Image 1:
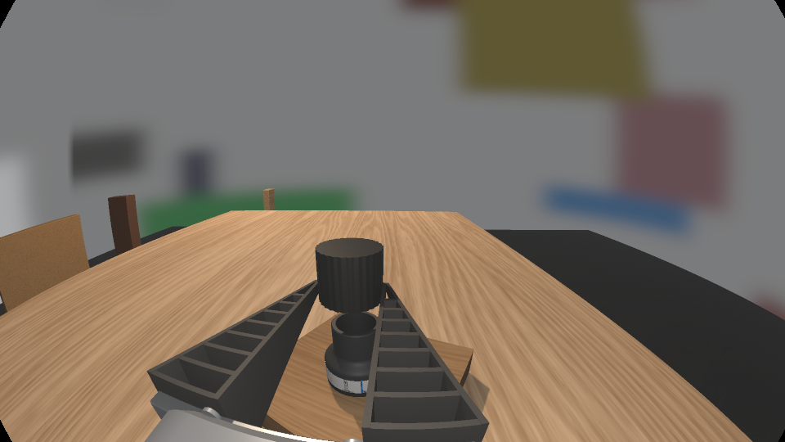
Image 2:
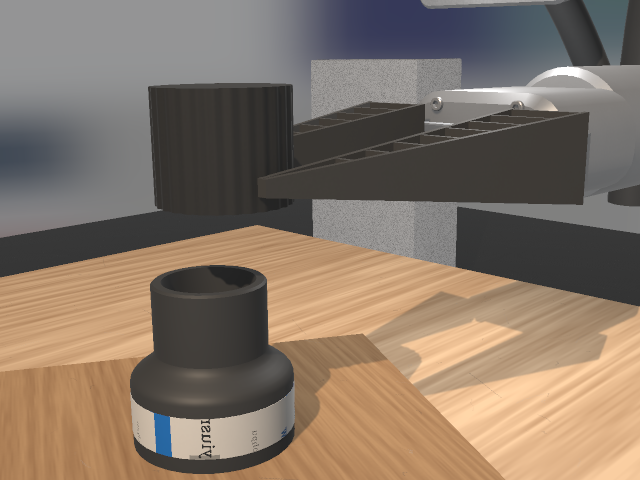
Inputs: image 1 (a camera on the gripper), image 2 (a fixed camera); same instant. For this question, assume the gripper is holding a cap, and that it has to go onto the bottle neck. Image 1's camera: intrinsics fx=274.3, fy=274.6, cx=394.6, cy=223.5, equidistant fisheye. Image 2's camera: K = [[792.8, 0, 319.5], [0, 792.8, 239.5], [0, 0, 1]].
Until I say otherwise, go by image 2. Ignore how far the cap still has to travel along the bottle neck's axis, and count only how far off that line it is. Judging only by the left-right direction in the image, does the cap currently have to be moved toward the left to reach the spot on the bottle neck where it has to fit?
Yes
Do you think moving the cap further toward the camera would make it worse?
No
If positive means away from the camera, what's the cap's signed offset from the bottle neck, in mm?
+2.0 mm
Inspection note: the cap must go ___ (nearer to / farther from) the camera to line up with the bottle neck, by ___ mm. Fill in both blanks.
Nearer to, 2.0 mm
